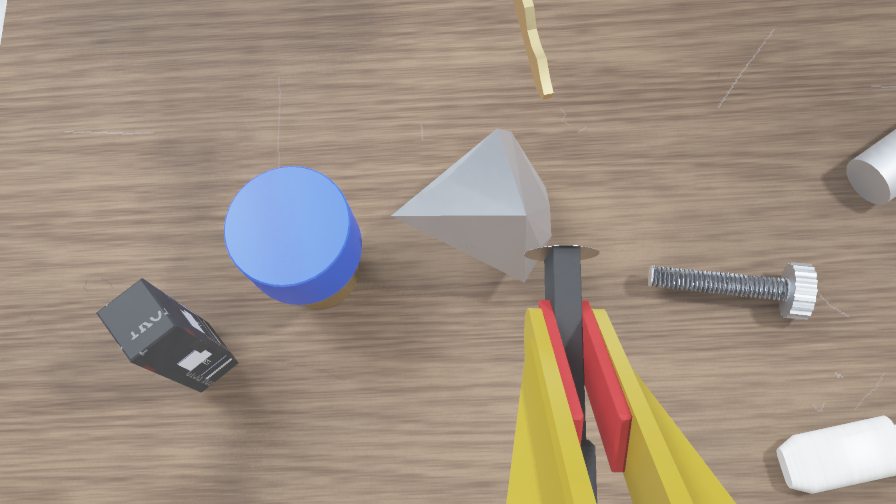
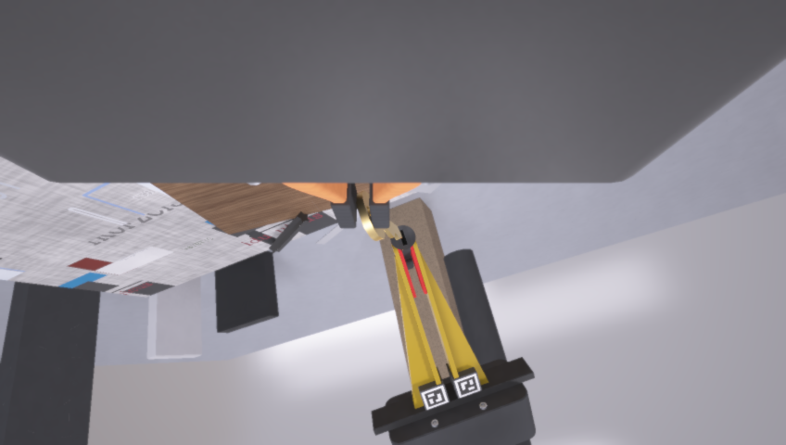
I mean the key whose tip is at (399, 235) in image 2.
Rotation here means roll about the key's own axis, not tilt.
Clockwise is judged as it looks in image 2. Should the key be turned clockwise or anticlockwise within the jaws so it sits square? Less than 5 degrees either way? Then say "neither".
Clockwise
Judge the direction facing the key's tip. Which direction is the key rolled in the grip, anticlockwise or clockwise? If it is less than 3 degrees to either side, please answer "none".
Clockwise
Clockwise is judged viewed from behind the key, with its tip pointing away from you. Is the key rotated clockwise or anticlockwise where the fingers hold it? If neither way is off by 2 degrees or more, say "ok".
Anticlockwise
